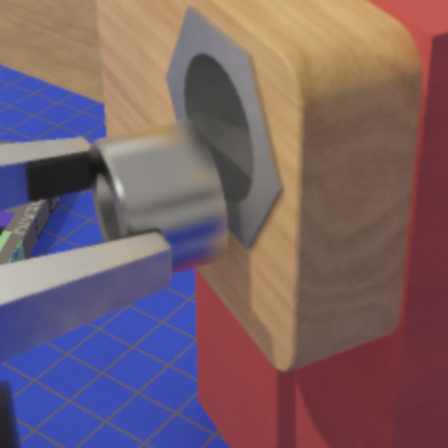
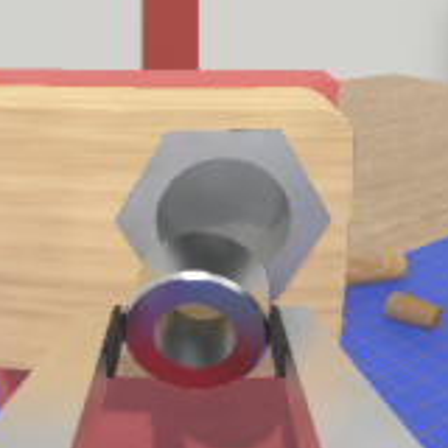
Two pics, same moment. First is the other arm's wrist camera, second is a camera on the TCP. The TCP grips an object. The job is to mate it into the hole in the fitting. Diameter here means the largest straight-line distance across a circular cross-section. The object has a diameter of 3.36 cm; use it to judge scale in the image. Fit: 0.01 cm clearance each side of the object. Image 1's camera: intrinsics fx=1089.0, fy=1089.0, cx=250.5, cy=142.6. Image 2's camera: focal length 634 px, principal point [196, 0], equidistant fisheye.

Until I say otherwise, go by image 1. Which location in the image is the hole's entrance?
[217, 128]
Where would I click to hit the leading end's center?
[201, 190]
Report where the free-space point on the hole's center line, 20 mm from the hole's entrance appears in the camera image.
[132, 151]
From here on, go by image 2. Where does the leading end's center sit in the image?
[202, 290]
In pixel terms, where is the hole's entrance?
[223, 221]
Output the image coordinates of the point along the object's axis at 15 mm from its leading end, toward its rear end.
[197, 320]
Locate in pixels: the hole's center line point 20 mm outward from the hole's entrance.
[227, 255]
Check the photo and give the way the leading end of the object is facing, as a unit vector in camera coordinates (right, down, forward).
[0.09, -0.07, 0.99]
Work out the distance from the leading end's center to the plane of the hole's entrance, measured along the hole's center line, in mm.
1.8
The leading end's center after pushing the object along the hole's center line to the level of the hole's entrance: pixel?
[202, 287]
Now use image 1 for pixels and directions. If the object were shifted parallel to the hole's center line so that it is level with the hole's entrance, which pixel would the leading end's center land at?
[208, 188]
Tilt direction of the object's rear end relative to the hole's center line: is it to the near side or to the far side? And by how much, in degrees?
5.3 degrees to the far side
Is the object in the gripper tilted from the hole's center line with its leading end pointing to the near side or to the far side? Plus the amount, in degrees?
5.3 degrees to the near side
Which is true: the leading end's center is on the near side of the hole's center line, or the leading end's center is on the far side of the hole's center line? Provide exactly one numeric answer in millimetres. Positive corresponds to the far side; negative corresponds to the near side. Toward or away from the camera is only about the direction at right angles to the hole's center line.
14.9
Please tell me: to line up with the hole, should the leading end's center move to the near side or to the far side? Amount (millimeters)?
14.9 mm to the near side
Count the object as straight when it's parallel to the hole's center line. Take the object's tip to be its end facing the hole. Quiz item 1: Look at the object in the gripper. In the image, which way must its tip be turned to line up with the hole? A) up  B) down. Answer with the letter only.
A
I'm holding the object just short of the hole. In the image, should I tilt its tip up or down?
Up
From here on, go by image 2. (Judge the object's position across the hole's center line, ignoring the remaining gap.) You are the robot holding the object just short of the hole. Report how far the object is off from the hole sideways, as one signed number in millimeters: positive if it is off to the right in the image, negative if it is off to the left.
-6.3 mm
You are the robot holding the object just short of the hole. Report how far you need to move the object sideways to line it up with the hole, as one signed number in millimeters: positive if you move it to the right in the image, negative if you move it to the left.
+6.3 mm
